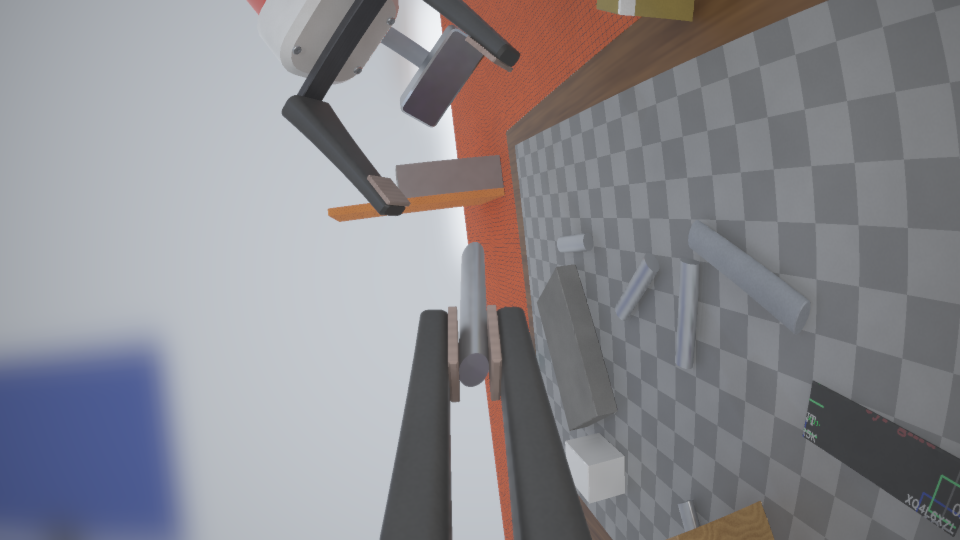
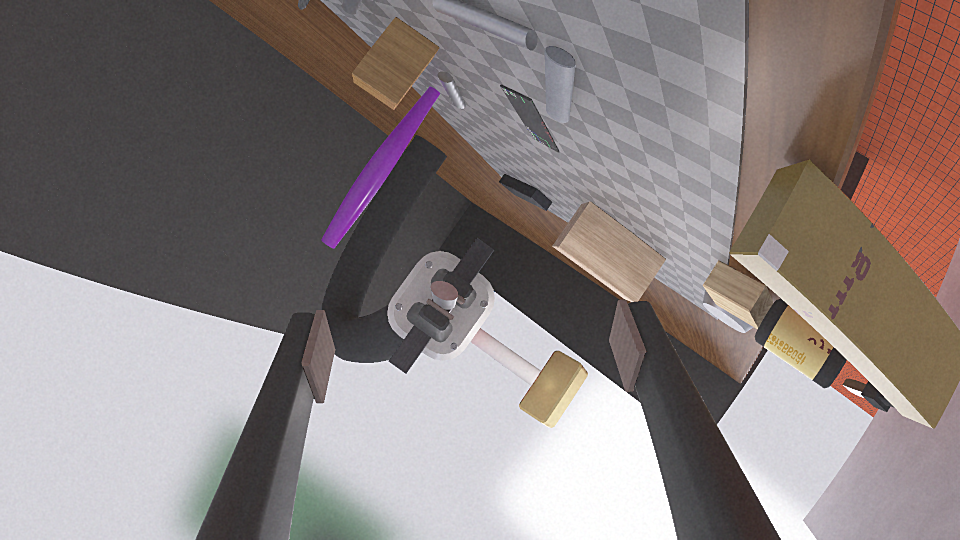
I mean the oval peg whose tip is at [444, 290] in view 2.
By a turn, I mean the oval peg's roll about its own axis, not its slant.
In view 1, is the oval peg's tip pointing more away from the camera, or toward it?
Away

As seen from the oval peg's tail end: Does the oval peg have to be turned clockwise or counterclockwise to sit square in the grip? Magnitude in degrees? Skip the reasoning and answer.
Counterclockwise, 12 degrees

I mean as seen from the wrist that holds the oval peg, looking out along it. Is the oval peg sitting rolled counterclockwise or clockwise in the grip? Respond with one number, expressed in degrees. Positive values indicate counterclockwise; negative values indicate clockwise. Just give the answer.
-12

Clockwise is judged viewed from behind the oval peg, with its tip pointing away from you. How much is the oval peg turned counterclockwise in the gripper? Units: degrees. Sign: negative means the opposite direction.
-12

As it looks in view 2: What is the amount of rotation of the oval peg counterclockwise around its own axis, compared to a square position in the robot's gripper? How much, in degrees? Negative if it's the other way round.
12
